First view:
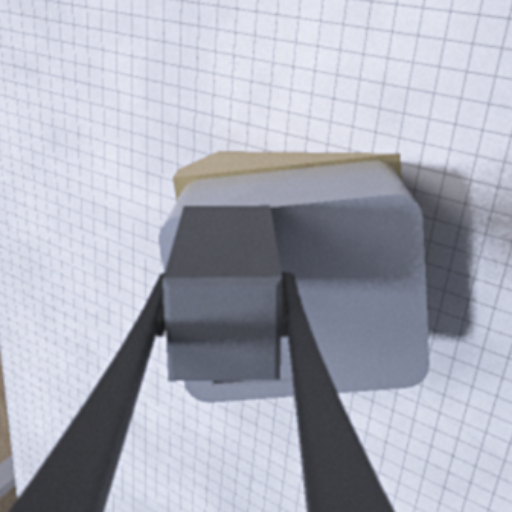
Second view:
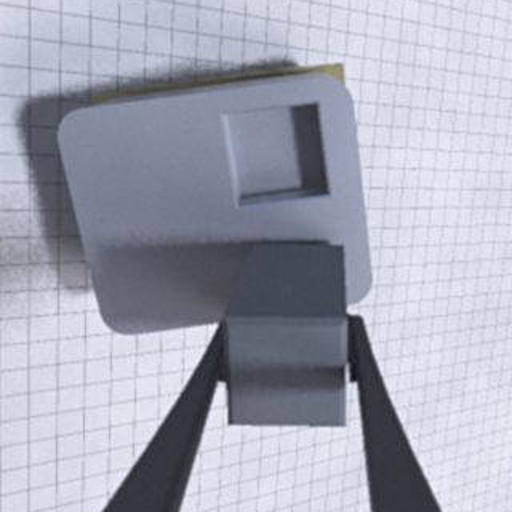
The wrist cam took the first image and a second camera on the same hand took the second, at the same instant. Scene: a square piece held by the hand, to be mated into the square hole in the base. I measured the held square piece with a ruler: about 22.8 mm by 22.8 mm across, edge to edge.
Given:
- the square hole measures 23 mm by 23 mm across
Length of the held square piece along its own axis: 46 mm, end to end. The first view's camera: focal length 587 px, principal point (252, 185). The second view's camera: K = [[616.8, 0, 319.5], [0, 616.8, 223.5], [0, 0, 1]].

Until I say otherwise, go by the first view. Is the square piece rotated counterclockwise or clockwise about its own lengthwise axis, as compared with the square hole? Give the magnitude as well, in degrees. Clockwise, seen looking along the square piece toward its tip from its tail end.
7° clockwise

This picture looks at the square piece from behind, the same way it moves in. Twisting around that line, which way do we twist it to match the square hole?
Counterclockwise.

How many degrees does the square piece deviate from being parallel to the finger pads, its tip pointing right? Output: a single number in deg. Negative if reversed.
-1

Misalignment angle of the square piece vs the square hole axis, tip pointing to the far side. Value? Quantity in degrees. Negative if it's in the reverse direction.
+1

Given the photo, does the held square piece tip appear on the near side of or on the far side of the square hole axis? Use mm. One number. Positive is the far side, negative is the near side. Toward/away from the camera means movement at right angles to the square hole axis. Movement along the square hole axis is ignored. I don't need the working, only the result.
-31.9

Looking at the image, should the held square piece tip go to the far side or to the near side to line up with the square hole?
Far side

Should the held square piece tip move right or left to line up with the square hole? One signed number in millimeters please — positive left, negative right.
-10.2

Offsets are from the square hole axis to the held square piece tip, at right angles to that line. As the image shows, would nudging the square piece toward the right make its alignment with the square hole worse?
No

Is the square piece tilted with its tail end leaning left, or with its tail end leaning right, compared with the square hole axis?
Right

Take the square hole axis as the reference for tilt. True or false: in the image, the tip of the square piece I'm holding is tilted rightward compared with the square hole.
False
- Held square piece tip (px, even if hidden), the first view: (227, 244)
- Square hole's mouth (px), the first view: (247, 348)
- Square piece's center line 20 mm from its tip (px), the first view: (226, 275)
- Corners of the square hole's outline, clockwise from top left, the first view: (202, 316), (282, 309), (291, 379), (213, 385)
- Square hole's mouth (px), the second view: (277, 156)
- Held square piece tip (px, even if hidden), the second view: (299, 285)
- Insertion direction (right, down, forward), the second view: [-0.05, -0.27, 0.96]
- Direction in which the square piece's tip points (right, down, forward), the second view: [0.02, -0.27, 0.96]
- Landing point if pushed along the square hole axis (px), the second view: (299, 282)
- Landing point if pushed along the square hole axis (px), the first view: (228, 241)

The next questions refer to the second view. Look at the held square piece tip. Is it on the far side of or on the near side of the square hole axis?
Far side

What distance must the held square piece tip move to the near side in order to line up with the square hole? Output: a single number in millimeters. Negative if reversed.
+33.1

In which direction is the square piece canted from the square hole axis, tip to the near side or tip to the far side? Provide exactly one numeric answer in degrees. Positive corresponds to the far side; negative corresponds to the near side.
0

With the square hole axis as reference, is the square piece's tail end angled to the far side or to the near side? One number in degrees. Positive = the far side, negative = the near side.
0

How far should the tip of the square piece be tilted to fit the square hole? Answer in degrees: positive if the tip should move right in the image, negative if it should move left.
-4°

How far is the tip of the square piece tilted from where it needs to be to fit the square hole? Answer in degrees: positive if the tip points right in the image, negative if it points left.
+4°
